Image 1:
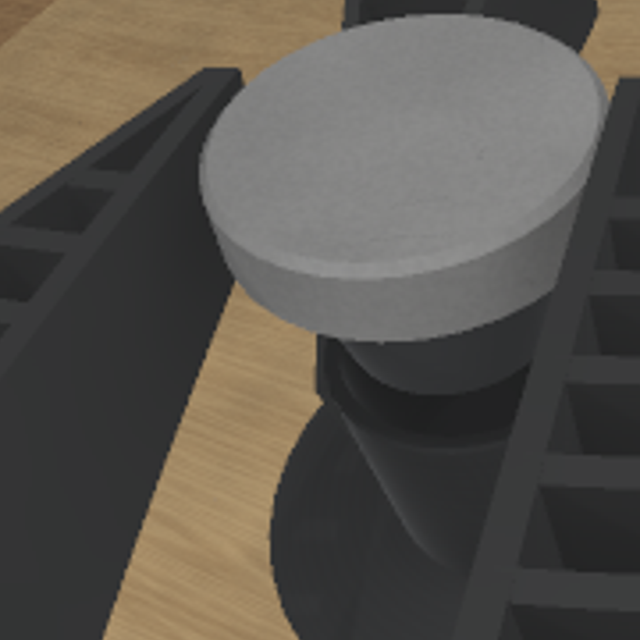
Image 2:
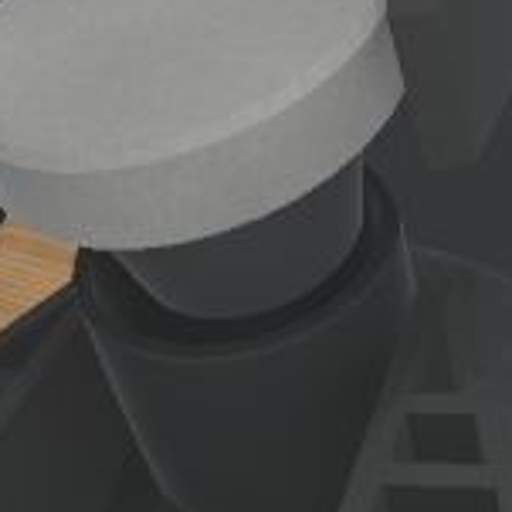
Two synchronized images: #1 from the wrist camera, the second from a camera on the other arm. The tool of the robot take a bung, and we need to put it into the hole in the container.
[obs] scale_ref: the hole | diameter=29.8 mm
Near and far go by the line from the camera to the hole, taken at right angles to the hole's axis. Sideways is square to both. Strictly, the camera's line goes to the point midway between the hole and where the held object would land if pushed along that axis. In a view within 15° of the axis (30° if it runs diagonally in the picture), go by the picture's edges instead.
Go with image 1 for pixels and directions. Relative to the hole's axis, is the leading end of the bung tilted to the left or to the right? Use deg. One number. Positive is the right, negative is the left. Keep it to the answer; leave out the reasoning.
-5
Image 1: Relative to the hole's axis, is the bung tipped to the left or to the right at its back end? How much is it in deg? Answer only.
right, 5°
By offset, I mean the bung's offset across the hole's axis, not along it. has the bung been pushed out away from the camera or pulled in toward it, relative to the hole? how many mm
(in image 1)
pushed out away from the camera, 2 mm
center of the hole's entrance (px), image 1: (470, 327)
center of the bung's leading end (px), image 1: (451, 315)
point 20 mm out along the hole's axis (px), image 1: (417, 191)
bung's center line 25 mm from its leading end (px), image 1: (401, 132)
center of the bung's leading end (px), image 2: (248, 232)
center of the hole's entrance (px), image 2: (232, 237)
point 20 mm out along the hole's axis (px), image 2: (182, 65)
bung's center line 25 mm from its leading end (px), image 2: (166, 17)
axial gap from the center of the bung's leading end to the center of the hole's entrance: 1 mm
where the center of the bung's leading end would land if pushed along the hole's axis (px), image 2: (251, 241)
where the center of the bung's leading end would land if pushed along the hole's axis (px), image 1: (454, 322)
